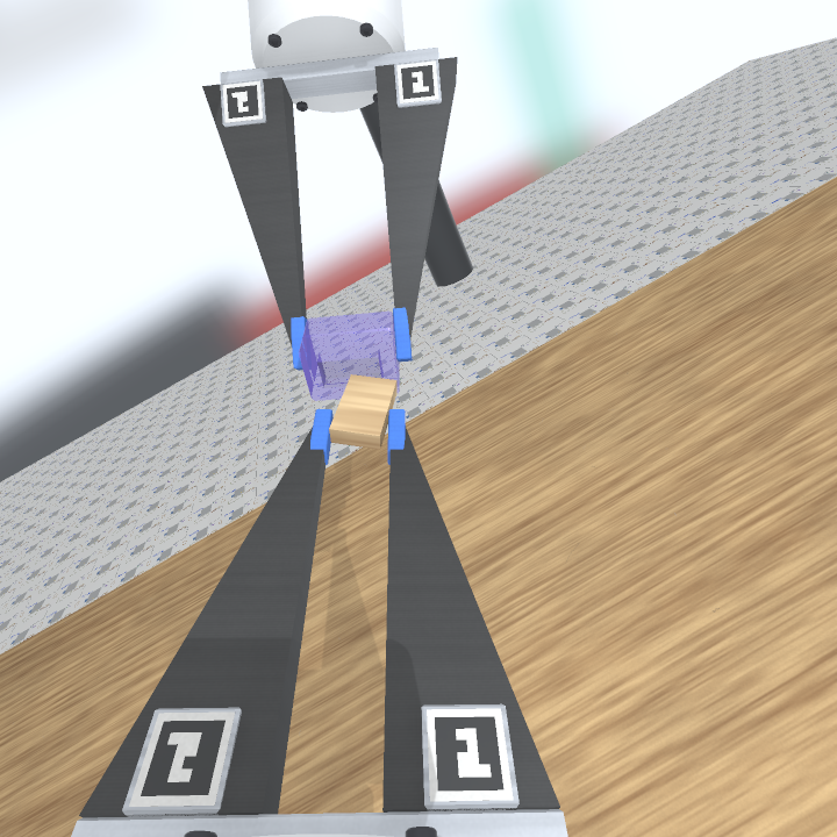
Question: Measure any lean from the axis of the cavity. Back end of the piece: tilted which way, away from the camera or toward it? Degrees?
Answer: Away from the camera, 5°

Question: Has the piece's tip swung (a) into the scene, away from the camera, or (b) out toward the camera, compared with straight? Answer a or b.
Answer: b

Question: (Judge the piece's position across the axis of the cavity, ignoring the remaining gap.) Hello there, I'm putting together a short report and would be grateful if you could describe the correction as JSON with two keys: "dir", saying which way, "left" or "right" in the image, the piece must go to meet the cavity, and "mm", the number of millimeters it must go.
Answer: {"dir": "left", "mm": 9.2}

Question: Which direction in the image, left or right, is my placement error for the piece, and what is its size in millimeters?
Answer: Right, 9.2 mm

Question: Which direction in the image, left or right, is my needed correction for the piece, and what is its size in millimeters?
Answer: Left, 9.2 mm

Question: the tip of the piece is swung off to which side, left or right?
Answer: right

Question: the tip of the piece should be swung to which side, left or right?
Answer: left

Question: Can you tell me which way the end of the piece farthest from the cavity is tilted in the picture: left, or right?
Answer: Left

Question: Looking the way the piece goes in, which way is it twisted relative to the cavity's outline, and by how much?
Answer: Clockwise, 6°
